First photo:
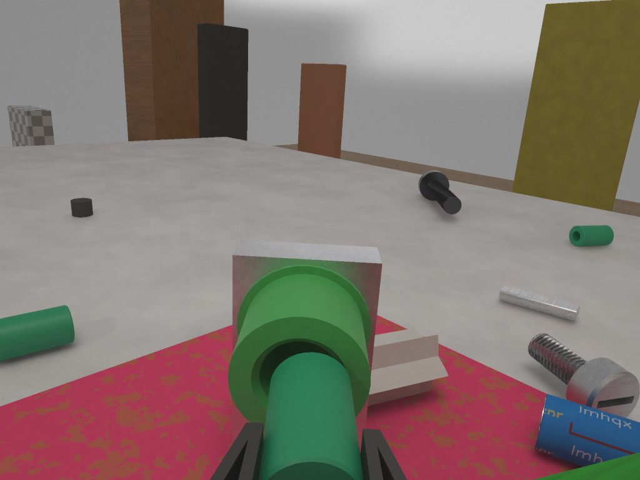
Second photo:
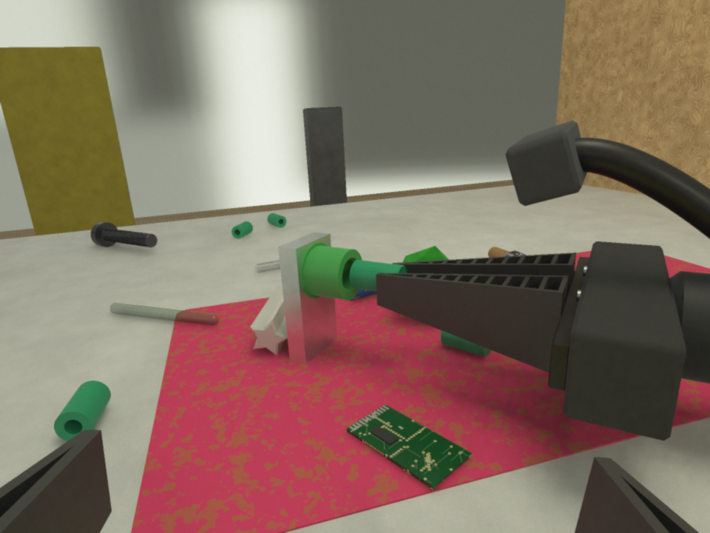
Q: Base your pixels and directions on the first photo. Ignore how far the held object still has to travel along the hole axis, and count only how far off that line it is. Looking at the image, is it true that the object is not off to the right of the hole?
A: No
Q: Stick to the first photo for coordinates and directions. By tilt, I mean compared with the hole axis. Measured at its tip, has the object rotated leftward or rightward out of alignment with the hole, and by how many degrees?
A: Leftward, 2°
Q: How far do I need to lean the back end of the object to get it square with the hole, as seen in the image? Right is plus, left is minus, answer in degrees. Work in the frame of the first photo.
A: -2°
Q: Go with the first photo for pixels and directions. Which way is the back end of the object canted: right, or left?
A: It's canted right.
